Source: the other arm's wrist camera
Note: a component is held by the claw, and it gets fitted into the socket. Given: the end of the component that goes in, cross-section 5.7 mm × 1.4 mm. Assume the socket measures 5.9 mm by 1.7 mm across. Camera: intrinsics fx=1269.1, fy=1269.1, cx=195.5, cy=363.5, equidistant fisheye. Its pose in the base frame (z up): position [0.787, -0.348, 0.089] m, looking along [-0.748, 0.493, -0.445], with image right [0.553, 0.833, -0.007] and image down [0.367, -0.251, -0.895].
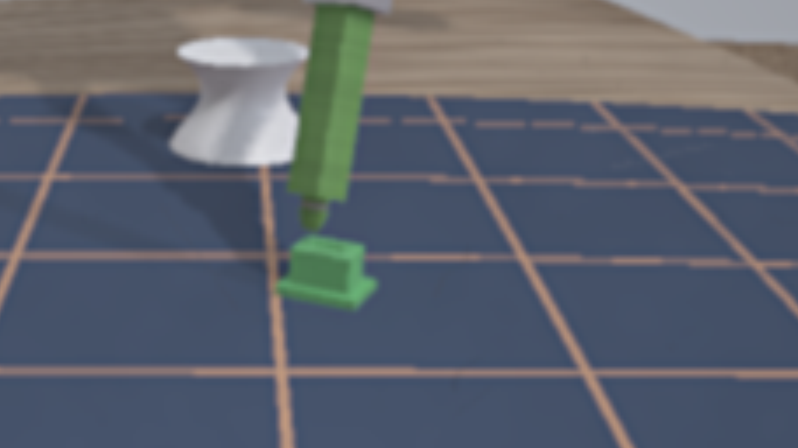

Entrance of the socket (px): (327, 245)
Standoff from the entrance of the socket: 2.9 mm
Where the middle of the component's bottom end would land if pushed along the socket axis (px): (309, 246)
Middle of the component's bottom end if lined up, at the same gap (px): (328, 230)
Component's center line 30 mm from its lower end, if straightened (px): (314, 63)

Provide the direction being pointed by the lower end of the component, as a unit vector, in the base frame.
[0.14, -0.29, -0.95]

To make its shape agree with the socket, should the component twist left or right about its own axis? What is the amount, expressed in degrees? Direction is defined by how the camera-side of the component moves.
Can't tell exactly from this view: probably between 0.0° and 51.0° right. A closer look or another angle would help.

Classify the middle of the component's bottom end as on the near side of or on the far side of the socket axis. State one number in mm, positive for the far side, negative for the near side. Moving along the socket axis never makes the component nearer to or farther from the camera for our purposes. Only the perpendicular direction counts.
-0.6

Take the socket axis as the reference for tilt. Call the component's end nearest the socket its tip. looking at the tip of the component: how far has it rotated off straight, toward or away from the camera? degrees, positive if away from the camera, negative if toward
-17.1°

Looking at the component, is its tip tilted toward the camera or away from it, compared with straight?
toward

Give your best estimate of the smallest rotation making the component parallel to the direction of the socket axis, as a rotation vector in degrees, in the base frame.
[17, 8, 0]

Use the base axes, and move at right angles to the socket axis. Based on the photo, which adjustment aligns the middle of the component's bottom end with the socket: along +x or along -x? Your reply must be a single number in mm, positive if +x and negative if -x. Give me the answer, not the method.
1.6
